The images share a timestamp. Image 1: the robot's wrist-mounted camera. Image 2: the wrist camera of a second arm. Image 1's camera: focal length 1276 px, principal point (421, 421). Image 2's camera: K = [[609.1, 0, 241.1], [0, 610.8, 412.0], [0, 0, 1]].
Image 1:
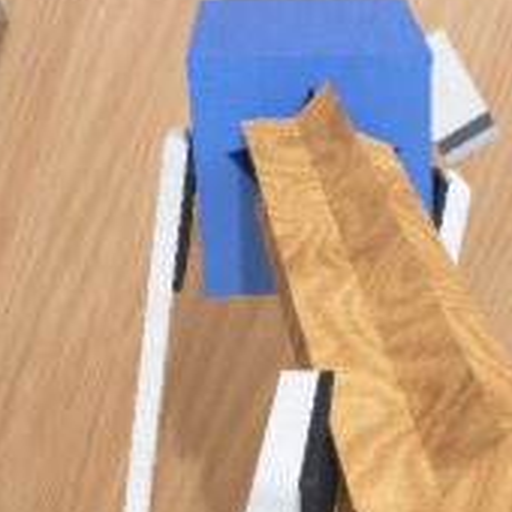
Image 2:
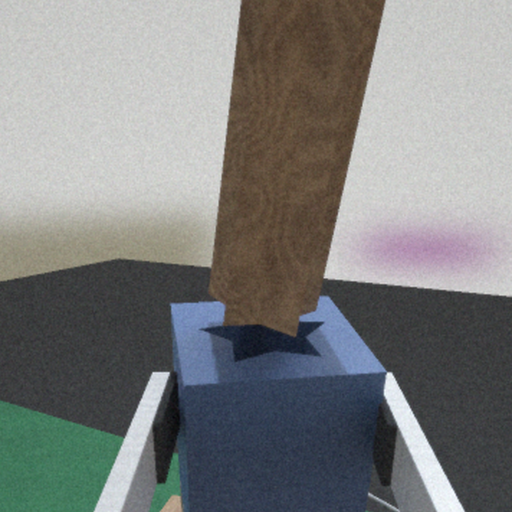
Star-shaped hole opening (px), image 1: (314, 179)
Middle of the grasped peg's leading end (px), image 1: (312, 156)
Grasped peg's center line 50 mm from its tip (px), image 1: (360, 276)
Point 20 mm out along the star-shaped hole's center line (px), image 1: (318, 214)
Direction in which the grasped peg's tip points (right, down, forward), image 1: [-0.21, -0.53, 0.82]
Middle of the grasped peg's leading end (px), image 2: (261, 309)
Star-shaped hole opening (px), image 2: (266, 334)
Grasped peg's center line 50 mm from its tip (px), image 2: (299, 85)
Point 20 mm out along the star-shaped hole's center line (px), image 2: (269, 253)
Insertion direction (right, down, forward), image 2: [-0.01, 0.85, 0.52]
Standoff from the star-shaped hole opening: 4.2 mm
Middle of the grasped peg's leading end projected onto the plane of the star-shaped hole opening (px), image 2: (261, 325)
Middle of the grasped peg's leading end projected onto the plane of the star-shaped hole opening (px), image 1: (311, 150)

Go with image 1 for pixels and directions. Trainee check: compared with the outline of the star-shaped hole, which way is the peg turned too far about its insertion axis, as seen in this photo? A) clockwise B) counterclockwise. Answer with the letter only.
A

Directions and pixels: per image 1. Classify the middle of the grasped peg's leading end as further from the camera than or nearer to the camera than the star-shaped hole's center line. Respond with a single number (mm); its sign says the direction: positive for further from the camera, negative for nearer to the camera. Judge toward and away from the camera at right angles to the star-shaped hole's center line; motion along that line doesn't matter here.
-5.6

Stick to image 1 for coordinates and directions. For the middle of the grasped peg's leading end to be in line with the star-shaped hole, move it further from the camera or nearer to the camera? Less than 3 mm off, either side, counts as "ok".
Further

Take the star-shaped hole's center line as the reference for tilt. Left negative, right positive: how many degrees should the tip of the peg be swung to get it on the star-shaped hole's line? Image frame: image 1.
6°

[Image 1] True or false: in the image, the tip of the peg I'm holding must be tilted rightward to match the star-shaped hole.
True

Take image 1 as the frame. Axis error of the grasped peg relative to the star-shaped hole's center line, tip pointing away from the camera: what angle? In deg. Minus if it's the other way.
-5

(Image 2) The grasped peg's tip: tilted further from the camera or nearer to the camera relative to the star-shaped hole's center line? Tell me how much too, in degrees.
Further, 3°

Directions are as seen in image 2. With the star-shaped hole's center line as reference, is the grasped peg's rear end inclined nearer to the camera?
Yes

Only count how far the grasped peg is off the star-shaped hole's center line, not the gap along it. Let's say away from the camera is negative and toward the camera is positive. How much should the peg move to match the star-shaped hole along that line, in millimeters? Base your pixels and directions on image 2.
+5.4 mm

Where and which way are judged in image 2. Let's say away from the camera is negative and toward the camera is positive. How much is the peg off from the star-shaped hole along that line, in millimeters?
-5.4 mm
